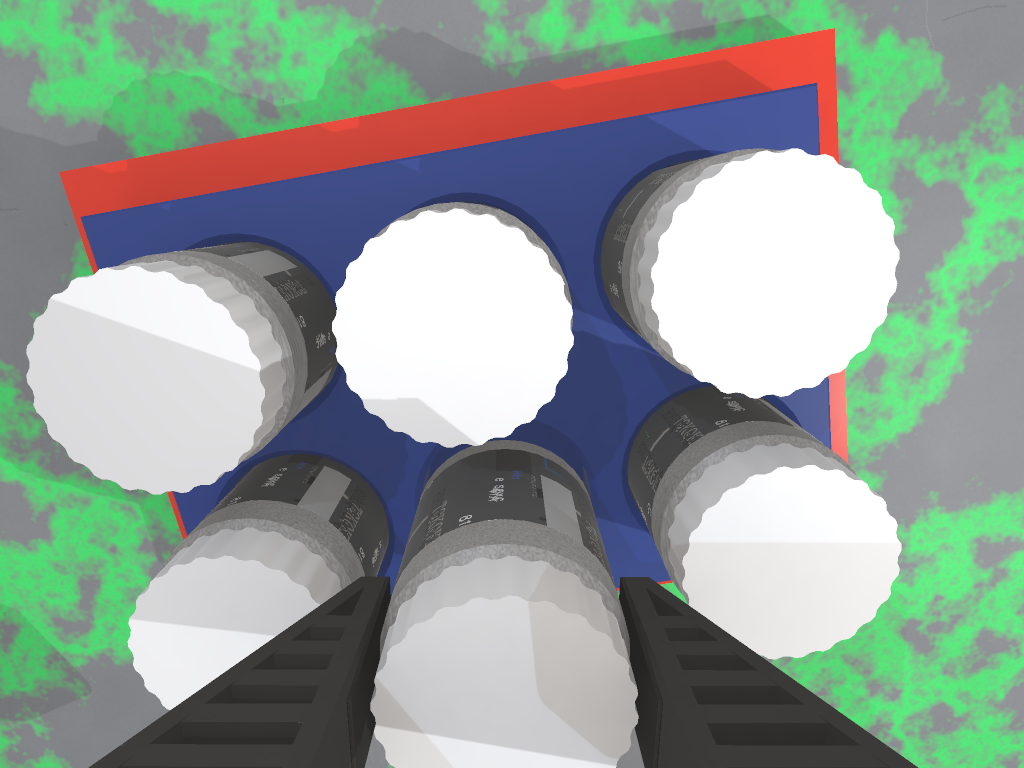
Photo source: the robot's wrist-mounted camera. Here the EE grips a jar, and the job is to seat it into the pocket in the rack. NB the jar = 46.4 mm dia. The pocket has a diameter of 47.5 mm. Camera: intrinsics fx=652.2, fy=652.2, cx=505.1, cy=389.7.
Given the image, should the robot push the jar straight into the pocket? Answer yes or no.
Yes. It's lined up and straight, so guide it straight in.
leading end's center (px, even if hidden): (505, 519)
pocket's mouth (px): (506, 503)
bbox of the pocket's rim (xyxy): [421, 422, 591, 578]
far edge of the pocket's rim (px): (506, 578)
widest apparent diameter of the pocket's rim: 170 px
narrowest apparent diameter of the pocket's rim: 154 px
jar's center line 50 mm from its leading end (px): (504, 639)
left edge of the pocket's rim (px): (421, 503)
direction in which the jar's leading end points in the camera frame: [0.00, -0.27, 0.96]
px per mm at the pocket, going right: 3.6
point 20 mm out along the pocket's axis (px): (506, 538)
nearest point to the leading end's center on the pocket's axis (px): (506, 518)
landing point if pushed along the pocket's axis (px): (505, 504)
